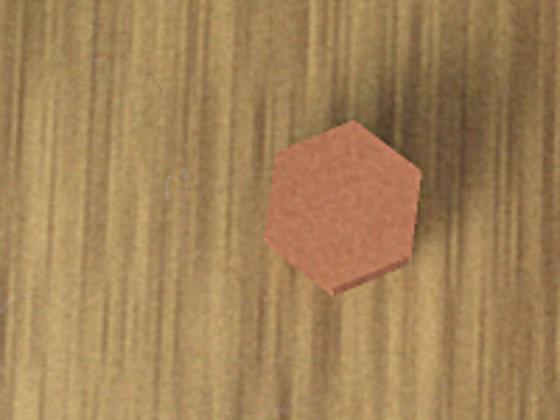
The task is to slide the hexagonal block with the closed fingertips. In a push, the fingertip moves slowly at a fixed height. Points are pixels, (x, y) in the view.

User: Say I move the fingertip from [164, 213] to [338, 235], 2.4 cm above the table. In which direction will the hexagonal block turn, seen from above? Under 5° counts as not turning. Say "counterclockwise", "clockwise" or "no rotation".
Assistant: counterclockwise
